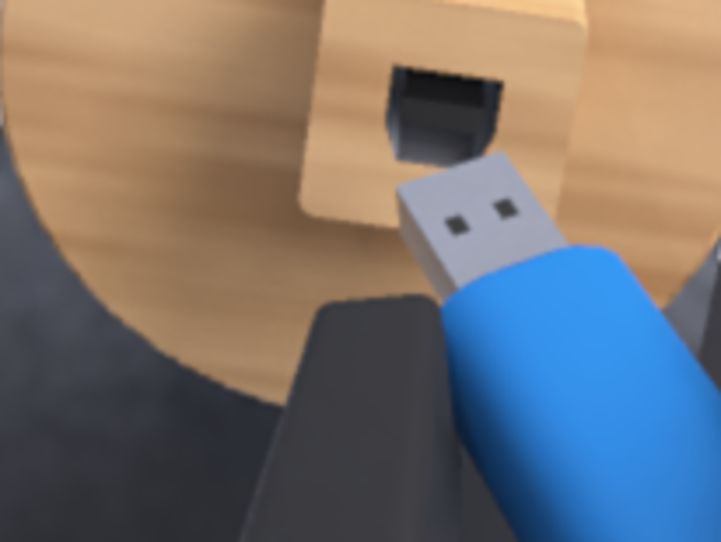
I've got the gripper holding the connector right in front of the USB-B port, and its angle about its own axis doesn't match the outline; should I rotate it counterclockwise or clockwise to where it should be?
Rotate it 15° clockwise.
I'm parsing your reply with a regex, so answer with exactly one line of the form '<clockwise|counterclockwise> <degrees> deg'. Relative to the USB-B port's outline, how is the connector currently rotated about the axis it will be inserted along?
counterclockwise 15 deg
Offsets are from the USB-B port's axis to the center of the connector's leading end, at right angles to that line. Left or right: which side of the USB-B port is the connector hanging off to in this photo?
right
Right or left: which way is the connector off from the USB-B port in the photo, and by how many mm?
Right, 1.2 mm
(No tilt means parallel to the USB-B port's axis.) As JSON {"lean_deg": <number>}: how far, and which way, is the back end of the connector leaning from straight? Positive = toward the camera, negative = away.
{"lean_deg": -14}
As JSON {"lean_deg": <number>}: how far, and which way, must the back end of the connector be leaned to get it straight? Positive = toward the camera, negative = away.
{"lean_deg": 14}
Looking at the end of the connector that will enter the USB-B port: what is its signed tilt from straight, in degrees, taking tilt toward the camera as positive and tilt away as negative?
14°
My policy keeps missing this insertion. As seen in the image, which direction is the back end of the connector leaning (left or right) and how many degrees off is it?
Right, 26 degrees
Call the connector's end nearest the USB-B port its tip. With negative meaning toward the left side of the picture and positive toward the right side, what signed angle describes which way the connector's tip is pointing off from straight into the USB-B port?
-26°
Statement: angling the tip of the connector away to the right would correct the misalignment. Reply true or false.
true
